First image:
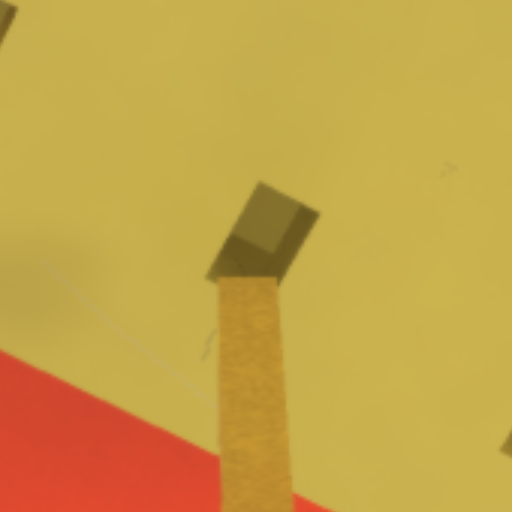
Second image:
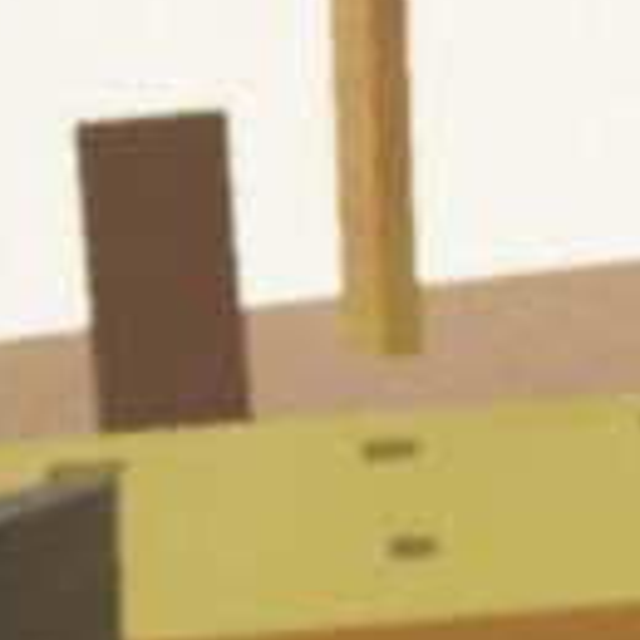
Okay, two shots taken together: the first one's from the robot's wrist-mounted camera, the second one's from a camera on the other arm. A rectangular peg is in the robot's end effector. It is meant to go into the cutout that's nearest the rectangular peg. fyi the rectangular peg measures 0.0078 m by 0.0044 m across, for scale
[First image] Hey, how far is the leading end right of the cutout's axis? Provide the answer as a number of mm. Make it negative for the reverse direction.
-1.7
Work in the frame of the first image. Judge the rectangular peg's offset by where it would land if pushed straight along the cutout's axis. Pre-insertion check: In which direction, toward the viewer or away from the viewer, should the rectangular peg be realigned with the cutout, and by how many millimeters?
Toward the viewer, 2.7 mm
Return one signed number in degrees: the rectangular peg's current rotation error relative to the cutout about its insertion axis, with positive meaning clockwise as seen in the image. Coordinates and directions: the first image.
-28
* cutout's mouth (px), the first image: x=262, y=246
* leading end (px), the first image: x=247, y=326
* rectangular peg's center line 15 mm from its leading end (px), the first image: x=250, y=406
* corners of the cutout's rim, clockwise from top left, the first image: x=259, y=180, x=321, y=213, x=265, y=309, x=204, y=278
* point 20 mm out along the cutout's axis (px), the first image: x=271, y=349
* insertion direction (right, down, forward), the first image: [-0.01, -0.58, 0.82]
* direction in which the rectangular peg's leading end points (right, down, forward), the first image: [0.00, -0.56, 0.83]
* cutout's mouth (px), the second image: x=391, y=449
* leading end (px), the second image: x=382, y=351
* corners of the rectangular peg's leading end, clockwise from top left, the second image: x=342, y=349, x=381, y=343, x=423, y=353, x=383, y=360
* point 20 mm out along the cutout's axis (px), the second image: x=377, y=240
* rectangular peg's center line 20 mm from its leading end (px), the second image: x=373, y=142
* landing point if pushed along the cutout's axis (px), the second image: x=388, y=442
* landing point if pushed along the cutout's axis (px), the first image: x=243, y=281
